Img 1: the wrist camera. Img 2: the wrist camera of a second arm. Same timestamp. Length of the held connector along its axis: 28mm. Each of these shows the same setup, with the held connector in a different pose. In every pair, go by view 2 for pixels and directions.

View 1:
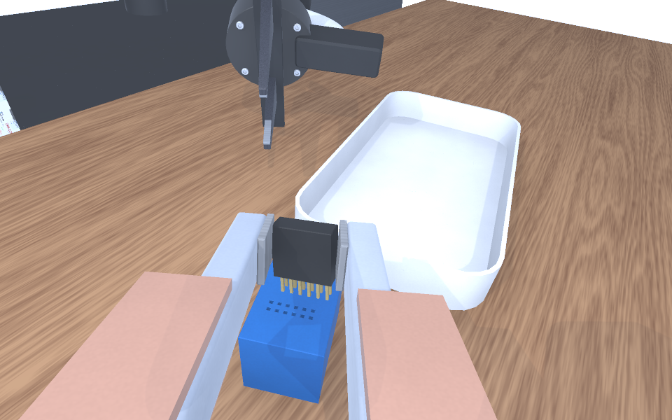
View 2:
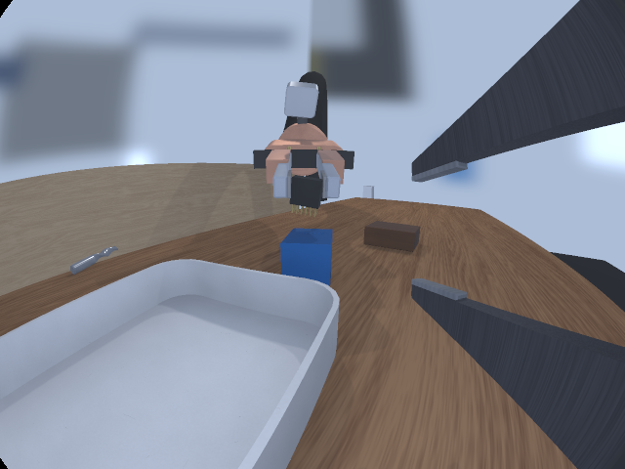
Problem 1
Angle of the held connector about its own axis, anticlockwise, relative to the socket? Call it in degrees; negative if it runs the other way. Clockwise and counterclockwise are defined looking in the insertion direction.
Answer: -6.7

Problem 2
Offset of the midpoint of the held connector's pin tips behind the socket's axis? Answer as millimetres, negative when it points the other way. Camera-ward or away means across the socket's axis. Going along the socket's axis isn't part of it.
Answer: 2.3

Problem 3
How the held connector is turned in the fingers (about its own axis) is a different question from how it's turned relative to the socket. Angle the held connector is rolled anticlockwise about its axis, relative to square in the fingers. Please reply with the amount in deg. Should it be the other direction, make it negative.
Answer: -16.5

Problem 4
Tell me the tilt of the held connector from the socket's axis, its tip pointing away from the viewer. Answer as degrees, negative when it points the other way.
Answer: 13.3

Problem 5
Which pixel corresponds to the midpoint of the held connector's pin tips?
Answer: [304, 213]

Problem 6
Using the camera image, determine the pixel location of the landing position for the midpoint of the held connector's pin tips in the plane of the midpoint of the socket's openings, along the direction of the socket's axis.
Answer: [304, 232]

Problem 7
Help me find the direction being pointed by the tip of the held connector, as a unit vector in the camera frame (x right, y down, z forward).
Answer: [-0.12, 0.88, 0.45]

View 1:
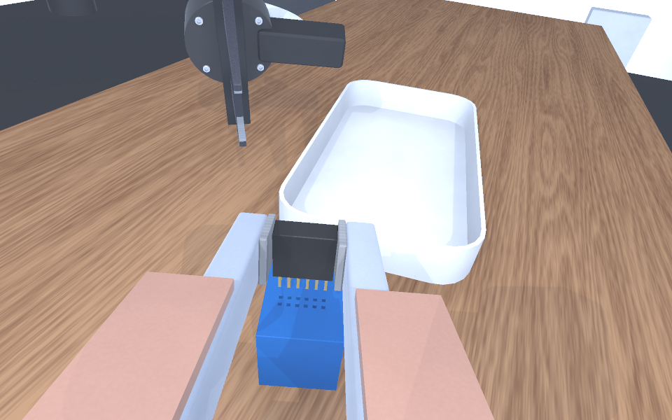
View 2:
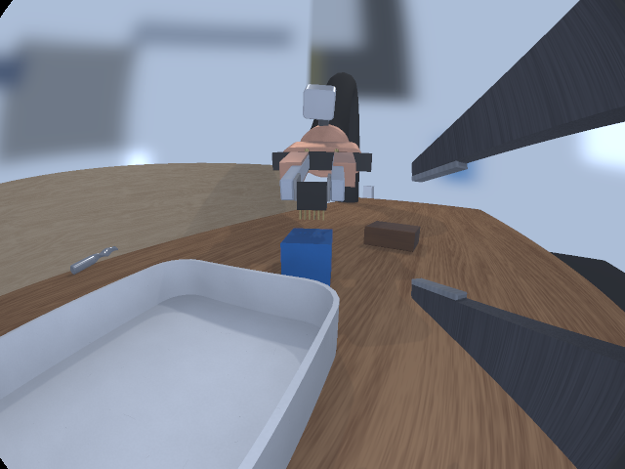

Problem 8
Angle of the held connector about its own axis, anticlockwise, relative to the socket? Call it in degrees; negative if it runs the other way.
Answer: 0.0

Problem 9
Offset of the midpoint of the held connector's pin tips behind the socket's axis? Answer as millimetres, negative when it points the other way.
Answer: 0.0

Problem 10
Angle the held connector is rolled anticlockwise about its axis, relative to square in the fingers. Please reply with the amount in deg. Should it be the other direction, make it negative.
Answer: 0.0

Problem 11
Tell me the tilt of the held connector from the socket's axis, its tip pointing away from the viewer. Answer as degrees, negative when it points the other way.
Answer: 0.0

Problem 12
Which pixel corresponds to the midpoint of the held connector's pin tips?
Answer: [311, 219]

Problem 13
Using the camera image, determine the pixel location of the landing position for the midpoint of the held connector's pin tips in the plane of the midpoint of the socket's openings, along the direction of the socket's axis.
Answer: [311, 233]

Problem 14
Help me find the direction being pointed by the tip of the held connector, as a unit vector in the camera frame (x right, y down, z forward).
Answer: [-0.02, 0.97, 0.24]

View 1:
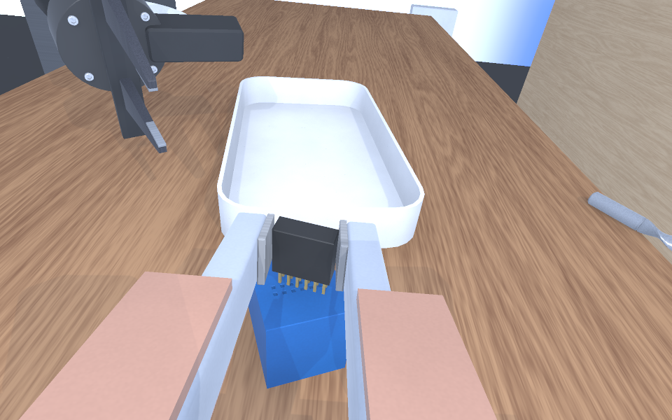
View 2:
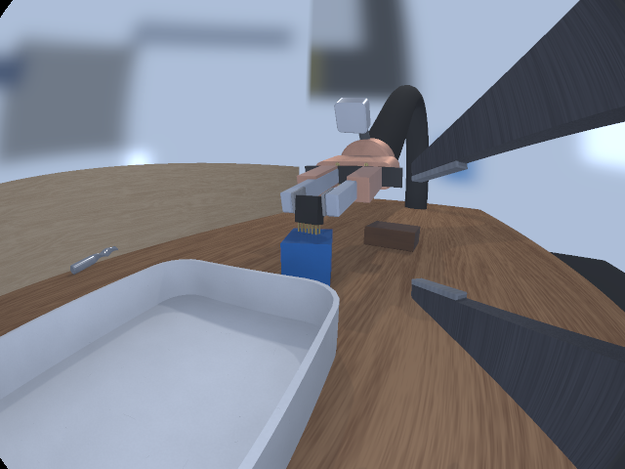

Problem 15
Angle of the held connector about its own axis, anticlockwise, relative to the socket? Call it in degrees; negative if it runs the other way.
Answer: -33.6

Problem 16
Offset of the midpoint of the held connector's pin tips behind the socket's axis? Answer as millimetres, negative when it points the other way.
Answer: 0.1

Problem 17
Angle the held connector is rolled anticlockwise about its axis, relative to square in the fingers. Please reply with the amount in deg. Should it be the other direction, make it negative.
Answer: -12.6

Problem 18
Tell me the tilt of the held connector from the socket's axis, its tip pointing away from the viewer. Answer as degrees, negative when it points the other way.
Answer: -2.6

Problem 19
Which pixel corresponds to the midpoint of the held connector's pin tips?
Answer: [308, 232]

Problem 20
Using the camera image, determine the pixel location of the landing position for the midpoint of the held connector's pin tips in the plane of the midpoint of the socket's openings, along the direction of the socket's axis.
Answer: [308, 233]

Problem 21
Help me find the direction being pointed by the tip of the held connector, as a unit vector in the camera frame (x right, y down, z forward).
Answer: [-0.04, 0.98, 0.20]

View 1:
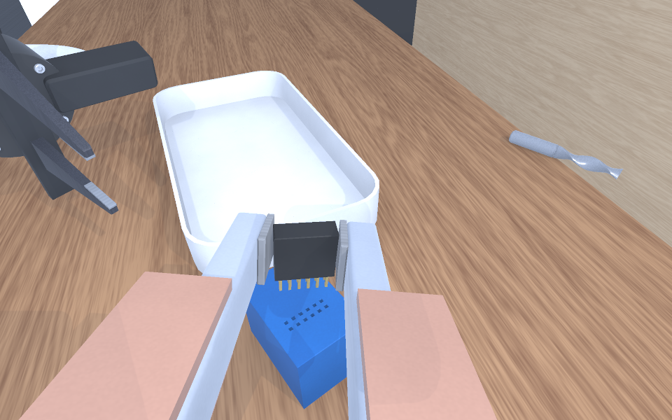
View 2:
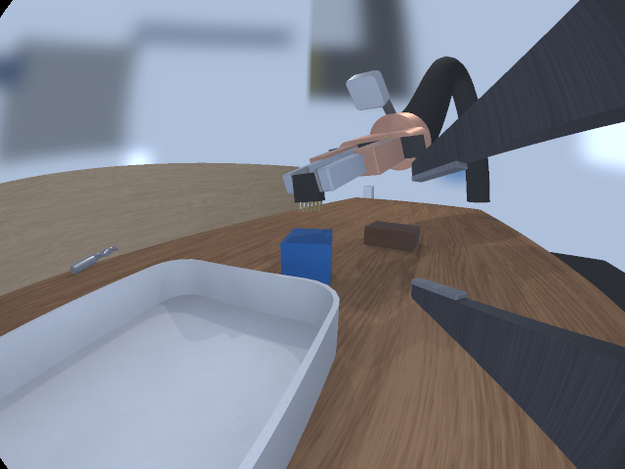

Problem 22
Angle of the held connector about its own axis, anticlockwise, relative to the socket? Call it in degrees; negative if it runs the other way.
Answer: -26.9

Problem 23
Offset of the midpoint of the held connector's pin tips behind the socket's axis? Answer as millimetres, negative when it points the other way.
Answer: -1.7

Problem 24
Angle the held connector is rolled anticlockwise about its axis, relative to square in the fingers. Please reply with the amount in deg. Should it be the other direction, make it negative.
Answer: 11.9

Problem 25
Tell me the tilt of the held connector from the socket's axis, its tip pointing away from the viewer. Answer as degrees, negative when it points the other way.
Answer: -2.3

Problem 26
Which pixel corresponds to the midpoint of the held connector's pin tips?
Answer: [310, 211]

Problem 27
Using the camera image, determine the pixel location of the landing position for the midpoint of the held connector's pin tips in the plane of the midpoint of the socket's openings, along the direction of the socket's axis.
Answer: [310, 233]

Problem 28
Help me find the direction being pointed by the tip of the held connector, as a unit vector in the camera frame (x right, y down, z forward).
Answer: [0.09, 0.97, 0.21]

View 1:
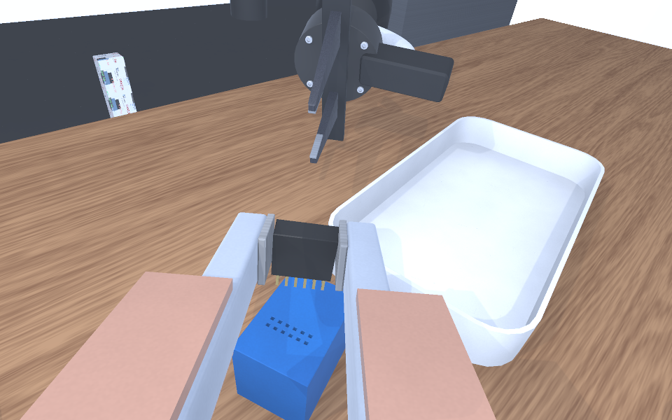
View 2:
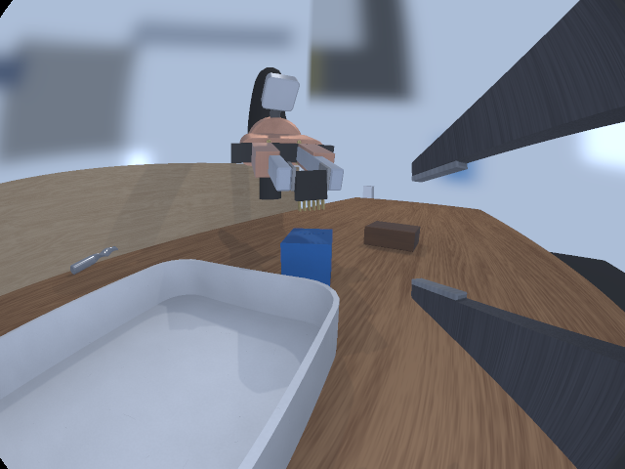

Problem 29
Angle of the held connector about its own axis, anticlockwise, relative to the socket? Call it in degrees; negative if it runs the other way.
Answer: 23.4

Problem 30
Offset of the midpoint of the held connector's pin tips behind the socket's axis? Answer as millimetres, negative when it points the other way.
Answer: -9.2

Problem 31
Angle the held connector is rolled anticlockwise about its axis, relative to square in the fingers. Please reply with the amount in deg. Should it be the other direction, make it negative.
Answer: 0.0

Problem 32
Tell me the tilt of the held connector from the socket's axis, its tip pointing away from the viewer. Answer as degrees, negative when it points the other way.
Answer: -0.5

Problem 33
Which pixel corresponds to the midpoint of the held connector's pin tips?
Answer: [311, 210]

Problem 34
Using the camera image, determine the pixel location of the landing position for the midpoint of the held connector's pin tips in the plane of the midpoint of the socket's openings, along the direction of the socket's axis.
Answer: [311, 236]

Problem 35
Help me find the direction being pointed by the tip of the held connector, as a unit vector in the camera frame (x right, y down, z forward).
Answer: [0.04, 0.97, 0.24]
